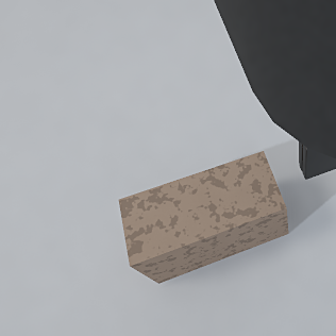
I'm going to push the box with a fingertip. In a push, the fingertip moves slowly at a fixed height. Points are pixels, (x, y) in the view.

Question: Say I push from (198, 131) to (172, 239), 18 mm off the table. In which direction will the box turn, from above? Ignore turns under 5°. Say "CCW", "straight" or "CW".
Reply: CCW
